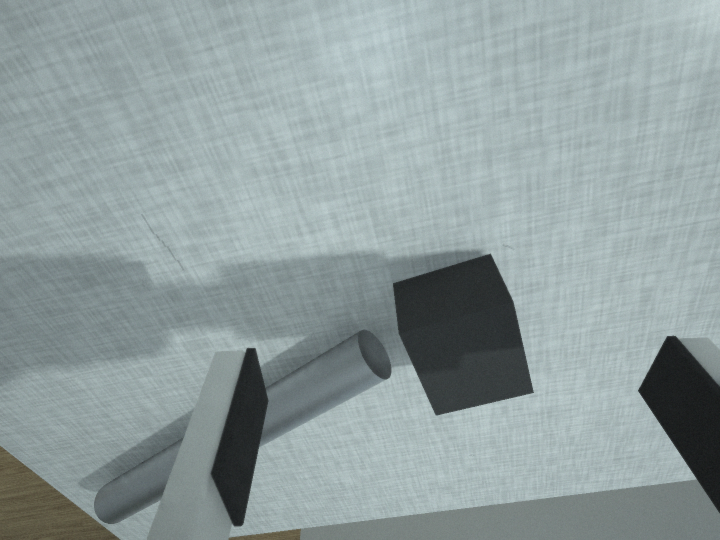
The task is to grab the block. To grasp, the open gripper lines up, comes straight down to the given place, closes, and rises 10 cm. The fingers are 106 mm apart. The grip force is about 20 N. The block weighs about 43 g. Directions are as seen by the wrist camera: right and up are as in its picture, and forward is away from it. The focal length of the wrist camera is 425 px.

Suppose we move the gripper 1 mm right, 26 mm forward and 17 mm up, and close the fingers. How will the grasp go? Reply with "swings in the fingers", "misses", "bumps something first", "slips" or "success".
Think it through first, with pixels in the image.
Open fingertips: (282, 305) and (598, 295)
Their height above the table: 18 mm
Way in: clear.
The fingers overlap it by 9 mm from their tips.
Width at the pads: 40 mm
Once gripped, the pads press on it about 10° from head-on.
Weight: about 43 g
Center of mass: (462, 337), 20 mm horizontally from the middle of where it's gripped
The pads can hold that.
Answer: success

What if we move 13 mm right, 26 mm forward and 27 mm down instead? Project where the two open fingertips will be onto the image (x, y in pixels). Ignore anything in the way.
(318, 437) and (636, 429)

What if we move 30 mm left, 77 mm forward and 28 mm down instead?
(236, 393) and (469, 387)

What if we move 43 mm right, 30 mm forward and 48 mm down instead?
(406, 492) and (716, 485)
